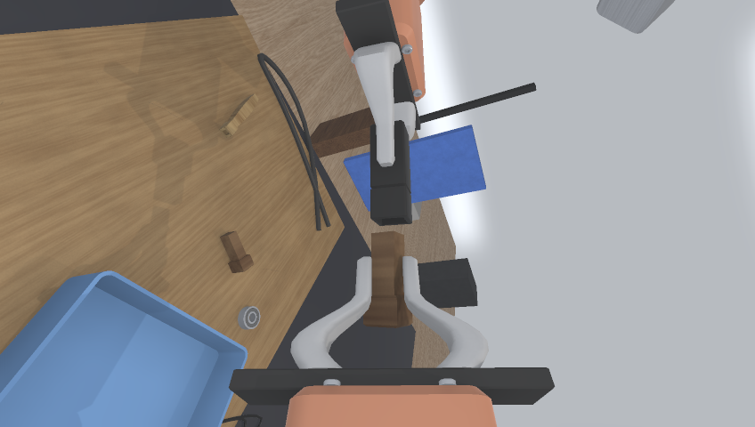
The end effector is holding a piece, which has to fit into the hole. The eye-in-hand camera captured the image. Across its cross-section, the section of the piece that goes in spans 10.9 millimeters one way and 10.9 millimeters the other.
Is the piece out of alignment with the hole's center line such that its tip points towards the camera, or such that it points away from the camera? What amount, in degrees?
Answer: 0.2 degrees towards

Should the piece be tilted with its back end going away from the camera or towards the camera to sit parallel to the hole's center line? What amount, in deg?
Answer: 0.2 degrees towards

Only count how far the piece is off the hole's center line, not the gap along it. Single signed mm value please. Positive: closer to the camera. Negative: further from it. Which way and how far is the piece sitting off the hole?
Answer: 3.1

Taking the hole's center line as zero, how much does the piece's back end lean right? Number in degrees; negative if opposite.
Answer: -0.8

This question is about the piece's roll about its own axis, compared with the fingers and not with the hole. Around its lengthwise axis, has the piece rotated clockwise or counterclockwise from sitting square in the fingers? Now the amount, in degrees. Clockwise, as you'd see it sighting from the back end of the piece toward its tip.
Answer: 27.1 degrees counterclockwise

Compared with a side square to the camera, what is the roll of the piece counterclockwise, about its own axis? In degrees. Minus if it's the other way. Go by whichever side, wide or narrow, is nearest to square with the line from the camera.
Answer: 27.0

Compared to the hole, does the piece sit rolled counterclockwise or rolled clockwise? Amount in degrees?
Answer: 14.0 degrees counterclockwise
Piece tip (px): (388, 234)
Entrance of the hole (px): (392, 221)
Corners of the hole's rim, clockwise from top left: (375, 219), (403, 217), (407, 223), (382, 225)
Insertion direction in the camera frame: [-0.01, -0.97, 0.25]
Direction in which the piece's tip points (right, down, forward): [0.00, -0.97, 0.25]
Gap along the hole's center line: 6.5 mm
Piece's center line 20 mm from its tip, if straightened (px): (388, 280)
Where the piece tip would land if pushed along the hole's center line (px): (387, 220)
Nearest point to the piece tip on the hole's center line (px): (392, 235)
